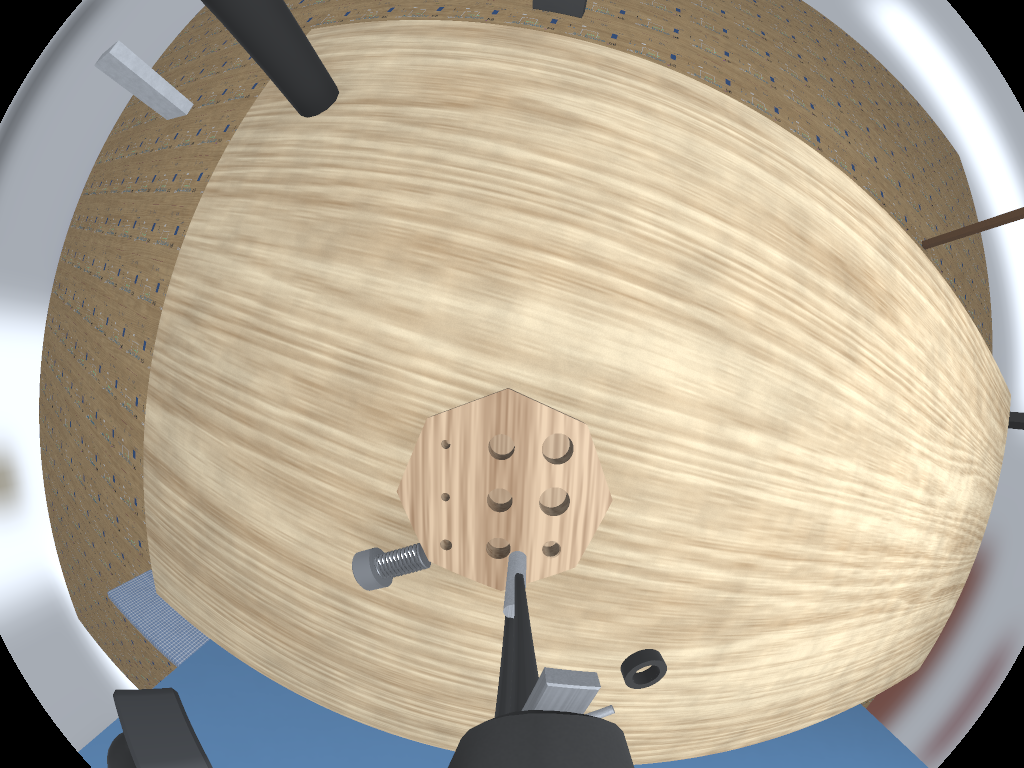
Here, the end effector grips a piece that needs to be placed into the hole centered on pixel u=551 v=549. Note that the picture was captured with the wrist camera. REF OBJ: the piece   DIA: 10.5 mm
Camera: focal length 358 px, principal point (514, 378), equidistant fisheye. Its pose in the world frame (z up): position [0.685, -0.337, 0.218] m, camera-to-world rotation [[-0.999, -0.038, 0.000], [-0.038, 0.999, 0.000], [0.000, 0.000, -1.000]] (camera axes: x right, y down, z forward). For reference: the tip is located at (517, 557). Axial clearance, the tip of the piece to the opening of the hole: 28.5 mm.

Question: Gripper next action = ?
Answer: Tilt the piece's rear end 3.4° to the right and 7.9° nearer to the camera, pivoting on its tip. Shift the piece 21.3 mm to the right and 12.2 mm further from the camera. Then slide it straight in.
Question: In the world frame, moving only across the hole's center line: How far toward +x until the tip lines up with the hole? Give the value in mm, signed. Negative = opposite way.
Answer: -22.9
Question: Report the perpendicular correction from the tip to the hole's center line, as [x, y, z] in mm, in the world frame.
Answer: [-22.9, 8.8, 0.0]
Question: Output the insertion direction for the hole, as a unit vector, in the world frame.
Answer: [0.00, 0.00, -1.00]
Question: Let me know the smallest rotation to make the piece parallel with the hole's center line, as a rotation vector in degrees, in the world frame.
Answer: [8, -2, 0]
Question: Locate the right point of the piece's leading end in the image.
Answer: (526, 557)
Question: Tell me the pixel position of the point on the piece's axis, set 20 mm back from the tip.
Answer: (516, 579)
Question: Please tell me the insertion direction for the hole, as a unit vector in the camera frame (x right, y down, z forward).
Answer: [0.00, 0.00, 1.00]
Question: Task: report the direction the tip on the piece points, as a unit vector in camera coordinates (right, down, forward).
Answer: [0.04, -0.14, 0.99]
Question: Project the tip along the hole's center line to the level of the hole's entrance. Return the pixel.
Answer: (517, 537)
